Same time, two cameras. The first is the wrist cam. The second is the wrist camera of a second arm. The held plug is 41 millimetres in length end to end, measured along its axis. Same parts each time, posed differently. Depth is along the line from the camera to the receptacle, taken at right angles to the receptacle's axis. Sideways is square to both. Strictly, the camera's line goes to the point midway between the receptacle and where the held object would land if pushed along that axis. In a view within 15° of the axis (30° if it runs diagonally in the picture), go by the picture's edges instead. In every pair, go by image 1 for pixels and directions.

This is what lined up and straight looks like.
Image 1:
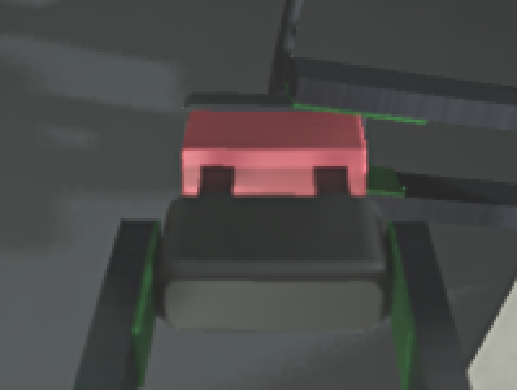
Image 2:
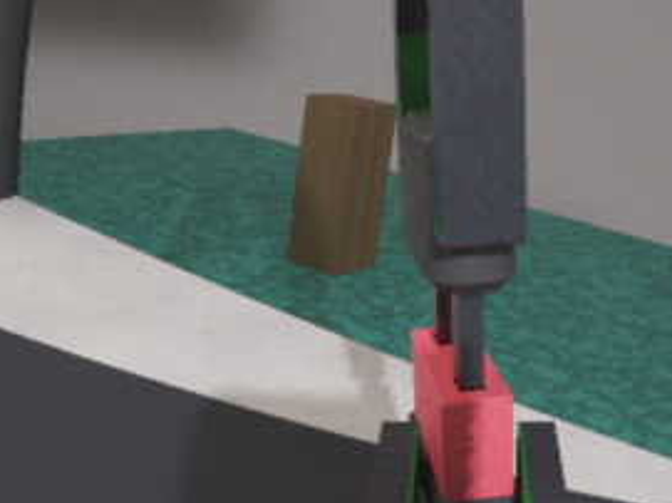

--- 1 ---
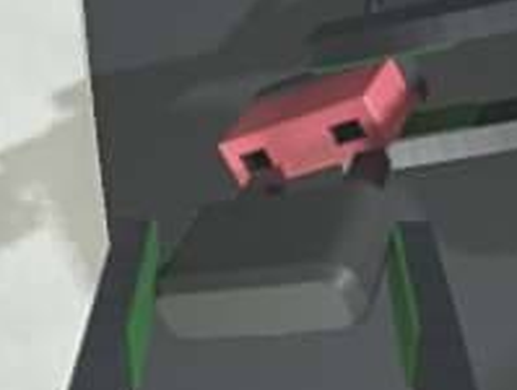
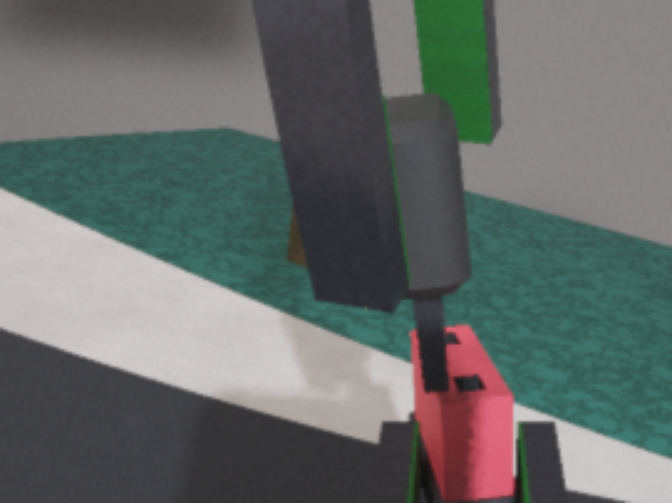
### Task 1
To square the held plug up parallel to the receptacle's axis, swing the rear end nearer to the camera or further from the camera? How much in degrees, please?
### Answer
0.0°
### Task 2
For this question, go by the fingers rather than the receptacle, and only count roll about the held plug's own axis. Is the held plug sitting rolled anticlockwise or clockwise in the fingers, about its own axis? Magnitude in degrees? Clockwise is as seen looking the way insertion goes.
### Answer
anticlockwise, 23.5°
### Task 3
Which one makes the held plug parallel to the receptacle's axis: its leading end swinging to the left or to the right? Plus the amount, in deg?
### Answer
right, 5.4°
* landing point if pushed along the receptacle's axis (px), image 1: (325, 159)

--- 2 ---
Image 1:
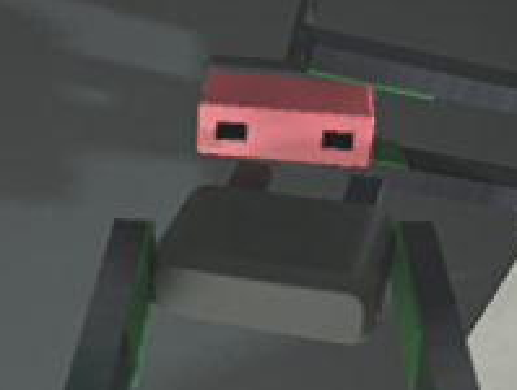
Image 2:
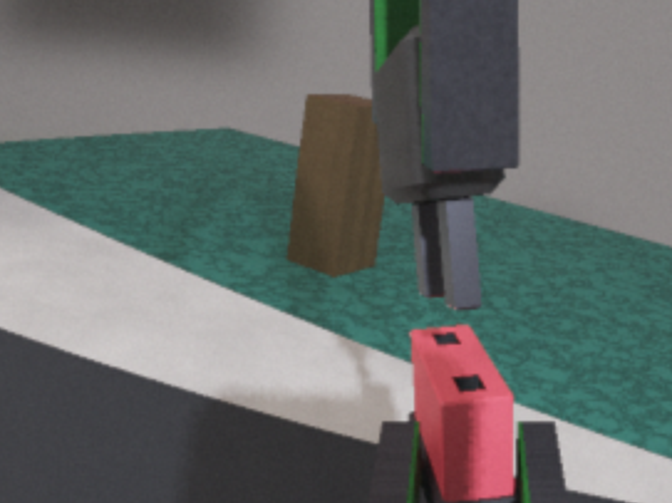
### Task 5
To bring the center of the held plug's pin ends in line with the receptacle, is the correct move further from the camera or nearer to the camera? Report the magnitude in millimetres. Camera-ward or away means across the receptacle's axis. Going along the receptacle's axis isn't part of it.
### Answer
nearer, 2 mm
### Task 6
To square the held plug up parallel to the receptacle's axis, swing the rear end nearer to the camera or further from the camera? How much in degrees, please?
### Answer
nearer, 1.0°
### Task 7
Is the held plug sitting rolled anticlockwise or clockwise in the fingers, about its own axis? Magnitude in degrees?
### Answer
0.0°
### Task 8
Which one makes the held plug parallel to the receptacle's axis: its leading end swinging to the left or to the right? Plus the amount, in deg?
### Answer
left, 11.1°
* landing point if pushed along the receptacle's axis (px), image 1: (312, 148)

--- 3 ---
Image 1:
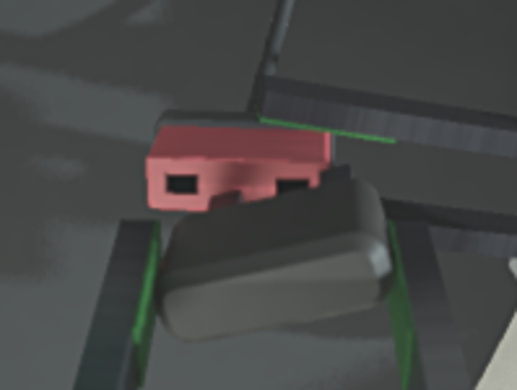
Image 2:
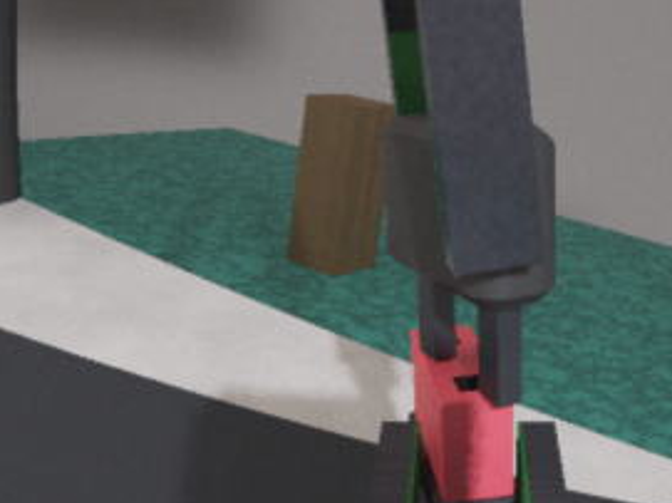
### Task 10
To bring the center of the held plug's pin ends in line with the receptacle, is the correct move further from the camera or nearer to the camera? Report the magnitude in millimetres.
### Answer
further, 1 mm
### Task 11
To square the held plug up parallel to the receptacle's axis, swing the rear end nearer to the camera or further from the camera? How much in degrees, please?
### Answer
0.0°
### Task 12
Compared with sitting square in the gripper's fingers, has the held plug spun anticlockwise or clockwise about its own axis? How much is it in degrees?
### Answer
anticlockwise, 16.0°
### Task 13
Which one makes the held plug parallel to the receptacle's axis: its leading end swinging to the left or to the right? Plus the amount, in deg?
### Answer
0.0°
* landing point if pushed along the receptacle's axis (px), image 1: (282, 187)

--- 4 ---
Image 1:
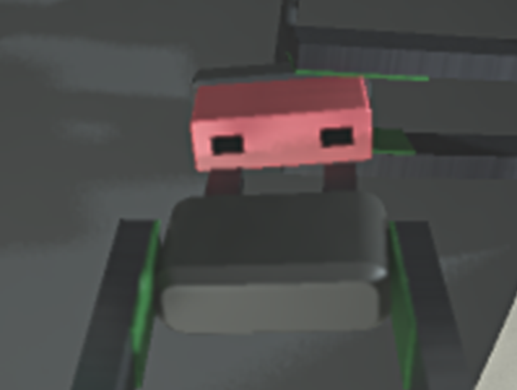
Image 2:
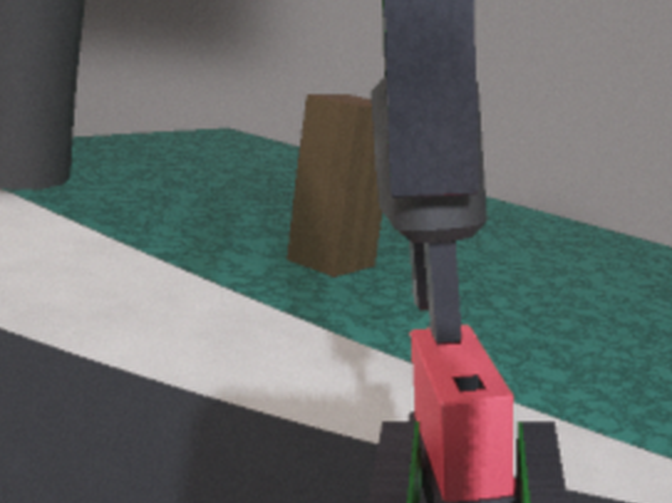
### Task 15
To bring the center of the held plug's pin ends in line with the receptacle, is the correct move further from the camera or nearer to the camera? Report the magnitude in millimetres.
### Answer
nearer, 3 mm
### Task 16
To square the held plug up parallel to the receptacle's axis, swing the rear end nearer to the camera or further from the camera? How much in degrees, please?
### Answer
nearer, 1.9°
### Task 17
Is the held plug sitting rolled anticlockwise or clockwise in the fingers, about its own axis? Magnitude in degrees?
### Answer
anticlockwise, 4.8°
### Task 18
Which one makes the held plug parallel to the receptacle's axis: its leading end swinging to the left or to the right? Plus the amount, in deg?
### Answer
left, 3.4°
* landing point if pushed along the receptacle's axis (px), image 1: (283, 155)
